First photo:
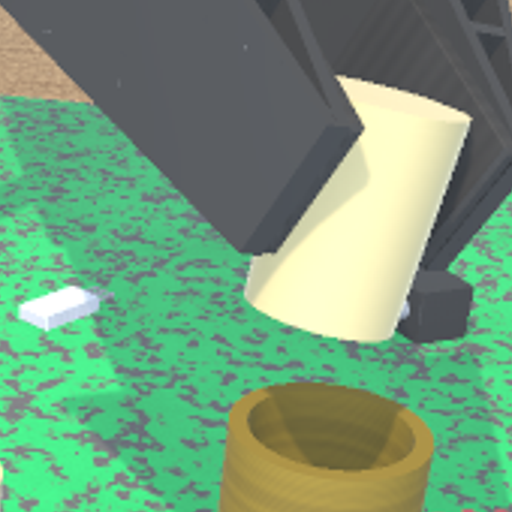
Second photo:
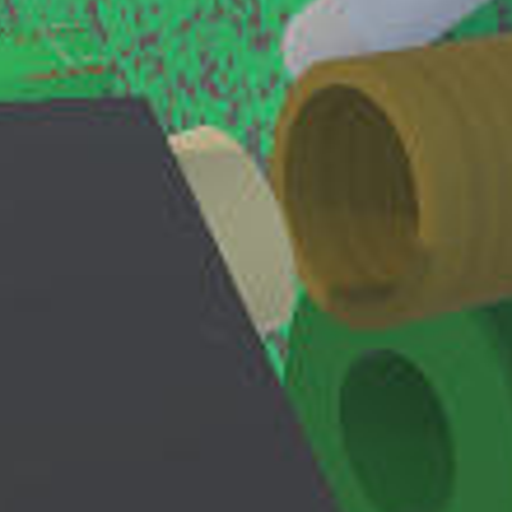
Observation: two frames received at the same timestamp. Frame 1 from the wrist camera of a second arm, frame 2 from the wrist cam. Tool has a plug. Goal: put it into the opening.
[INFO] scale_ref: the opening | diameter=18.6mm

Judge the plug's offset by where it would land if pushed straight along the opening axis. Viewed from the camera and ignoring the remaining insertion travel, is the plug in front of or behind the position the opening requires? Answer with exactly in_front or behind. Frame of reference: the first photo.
behind
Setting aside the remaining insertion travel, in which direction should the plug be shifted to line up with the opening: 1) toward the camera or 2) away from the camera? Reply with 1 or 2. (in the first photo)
1
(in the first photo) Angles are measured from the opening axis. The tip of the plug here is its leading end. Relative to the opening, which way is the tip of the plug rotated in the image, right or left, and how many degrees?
Left, 8 degrees
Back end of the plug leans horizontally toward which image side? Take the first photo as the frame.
Right
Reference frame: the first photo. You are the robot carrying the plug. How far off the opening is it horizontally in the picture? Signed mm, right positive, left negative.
-3 mm
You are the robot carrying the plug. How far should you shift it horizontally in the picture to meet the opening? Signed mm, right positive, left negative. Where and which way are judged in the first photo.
+3 mm
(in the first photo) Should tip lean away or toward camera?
away
